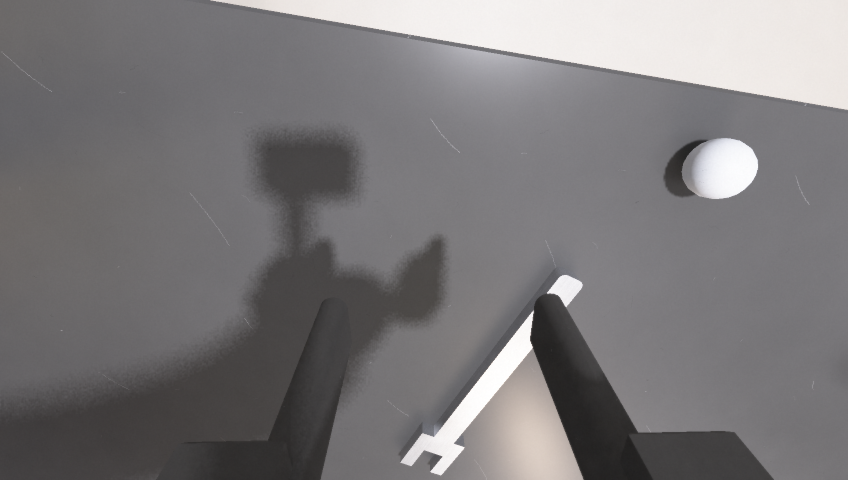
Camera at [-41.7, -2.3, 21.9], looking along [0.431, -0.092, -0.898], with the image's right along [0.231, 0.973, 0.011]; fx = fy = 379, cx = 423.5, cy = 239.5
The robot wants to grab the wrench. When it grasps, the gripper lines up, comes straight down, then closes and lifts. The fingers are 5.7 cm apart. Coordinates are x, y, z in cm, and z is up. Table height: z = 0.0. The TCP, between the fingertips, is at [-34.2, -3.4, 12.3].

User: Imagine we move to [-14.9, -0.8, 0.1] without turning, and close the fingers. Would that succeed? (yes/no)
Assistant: no
